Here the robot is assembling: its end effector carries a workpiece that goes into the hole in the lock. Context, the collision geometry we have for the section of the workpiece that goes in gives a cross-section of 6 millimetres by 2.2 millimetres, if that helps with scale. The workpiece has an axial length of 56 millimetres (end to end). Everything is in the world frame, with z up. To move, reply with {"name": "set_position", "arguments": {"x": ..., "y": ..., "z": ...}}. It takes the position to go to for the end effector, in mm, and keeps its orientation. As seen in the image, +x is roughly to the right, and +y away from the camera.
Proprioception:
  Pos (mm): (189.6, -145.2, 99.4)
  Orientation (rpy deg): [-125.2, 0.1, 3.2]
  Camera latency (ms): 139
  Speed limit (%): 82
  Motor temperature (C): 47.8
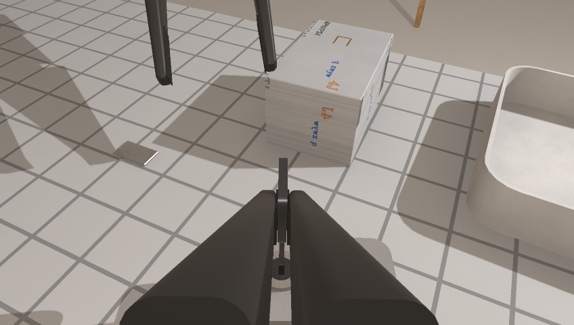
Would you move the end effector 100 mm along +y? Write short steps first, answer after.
Now at (189.6, -145.2, 99.4)
Move by (0.0, 100.0, 0.0)
x: 189.6 + 0.0 = 189.6
y: -145.2 + 100.0 = -45.2
z: 99.4 + 0.0 = 99.4
Answer: {"name": "set_position", "arguments": {"x": 189.6, "y": -45.2, "z": 99.4}}
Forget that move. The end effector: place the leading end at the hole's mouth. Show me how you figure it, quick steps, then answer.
Now at (189.6, -145.2, 99.4)
Move by (-0.1, 0.0, -4.0)
x: 189.6 - 0.1 = 189.5
y: -145.2 + 0.0 = -145.2
z: 99.4 - 4.0 = 95.4
Answer: {"name": "set_position", "arguments": {"x": 189.5, "y": -145.2, "z": 95.4}}
